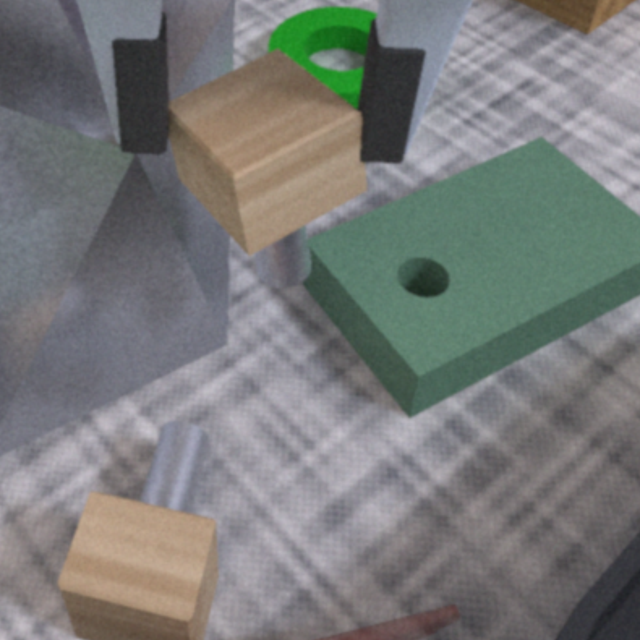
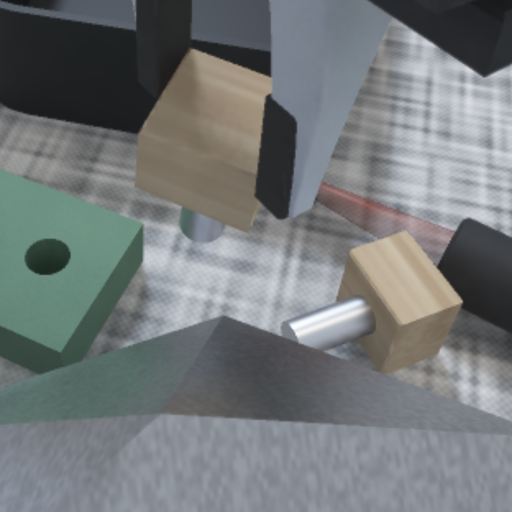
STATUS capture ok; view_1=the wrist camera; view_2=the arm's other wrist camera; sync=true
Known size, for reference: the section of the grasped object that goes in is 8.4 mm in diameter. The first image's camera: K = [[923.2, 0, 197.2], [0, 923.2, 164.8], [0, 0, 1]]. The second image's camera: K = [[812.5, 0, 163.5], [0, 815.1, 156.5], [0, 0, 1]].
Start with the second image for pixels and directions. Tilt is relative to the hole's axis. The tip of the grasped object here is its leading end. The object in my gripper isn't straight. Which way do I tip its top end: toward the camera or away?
Away from the camera.
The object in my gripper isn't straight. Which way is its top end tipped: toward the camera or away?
Toward the camera.
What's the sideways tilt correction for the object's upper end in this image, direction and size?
Left, 2.6°
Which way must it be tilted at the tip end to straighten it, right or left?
right
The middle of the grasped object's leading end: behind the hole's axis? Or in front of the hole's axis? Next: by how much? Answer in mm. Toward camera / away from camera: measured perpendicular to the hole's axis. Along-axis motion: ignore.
14.0 mm in front
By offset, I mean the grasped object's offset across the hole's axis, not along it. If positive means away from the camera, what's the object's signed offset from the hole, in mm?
-14.0 mm
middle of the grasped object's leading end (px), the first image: x=284, y=267
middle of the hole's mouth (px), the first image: x=423, y=277
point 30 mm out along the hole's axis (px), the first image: x=447, y=160
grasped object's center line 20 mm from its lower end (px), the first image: x=268, y=173
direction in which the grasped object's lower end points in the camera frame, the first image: [0.17, 0.74, 0.65]
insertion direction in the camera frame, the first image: [0.04, 0.72, 0.69]
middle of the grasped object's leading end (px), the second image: x=202, y=223
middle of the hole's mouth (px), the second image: x=47, y=256
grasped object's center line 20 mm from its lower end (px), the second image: x=215, y=157
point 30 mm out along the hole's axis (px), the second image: x=32, y=158
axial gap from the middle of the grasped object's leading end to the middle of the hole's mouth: 25.5 mm
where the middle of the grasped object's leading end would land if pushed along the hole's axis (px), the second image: x=196, y=303
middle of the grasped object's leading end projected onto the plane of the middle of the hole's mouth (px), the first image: x=280, y=362
